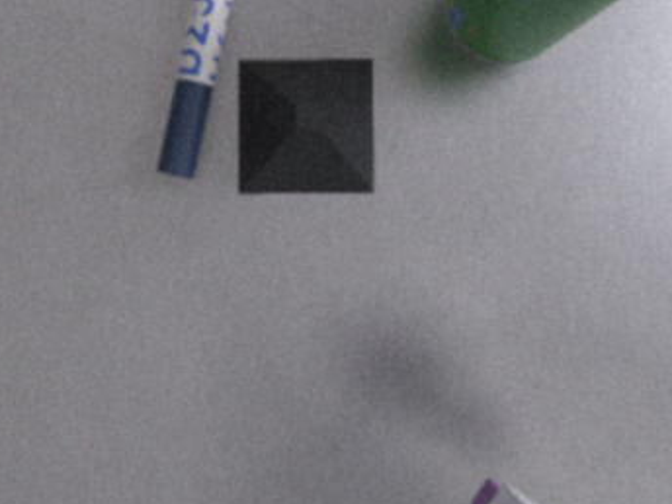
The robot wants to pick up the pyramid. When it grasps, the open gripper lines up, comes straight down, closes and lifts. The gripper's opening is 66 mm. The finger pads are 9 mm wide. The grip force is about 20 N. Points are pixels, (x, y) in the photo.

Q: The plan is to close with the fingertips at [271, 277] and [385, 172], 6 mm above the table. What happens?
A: A finger catches its edge, and pushes it aside.
